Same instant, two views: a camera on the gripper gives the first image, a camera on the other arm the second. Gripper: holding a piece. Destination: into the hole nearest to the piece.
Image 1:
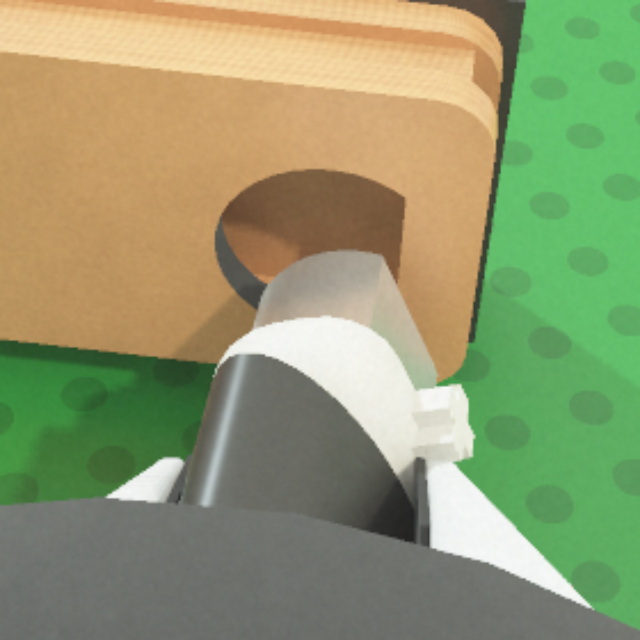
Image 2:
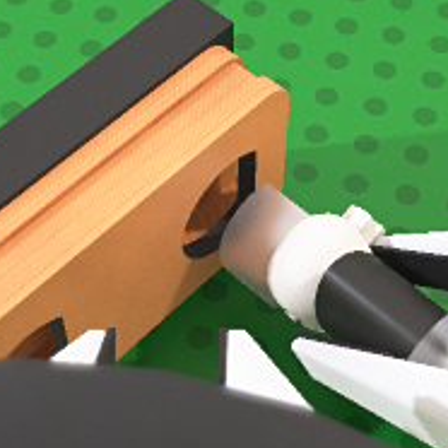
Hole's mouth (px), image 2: [227, 205]
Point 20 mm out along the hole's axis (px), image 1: [306, 381]
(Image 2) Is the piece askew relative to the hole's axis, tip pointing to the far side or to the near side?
Far side
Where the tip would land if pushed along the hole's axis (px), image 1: [362, 294]
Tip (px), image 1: [358, 320]
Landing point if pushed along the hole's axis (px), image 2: [241, 209]
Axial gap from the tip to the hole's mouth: 4.4 mm
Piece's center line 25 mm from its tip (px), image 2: [344, 290]
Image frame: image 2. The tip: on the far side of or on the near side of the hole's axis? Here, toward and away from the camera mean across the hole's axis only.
Far side
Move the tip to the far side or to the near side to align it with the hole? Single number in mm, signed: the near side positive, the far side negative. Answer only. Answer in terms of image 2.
7.2
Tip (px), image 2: [256, 221]
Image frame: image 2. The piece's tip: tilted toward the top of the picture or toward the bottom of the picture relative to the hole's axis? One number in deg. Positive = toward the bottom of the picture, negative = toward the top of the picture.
-0.9
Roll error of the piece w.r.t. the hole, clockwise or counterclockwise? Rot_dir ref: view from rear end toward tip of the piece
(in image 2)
Counterclockwise
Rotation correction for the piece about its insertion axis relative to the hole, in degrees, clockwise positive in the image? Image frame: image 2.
+23.7
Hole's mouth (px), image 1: [328, 256]
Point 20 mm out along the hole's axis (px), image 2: [299, 261]
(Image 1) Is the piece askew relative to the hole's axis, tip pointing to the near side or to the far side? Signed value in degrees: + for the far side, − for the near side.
1.1
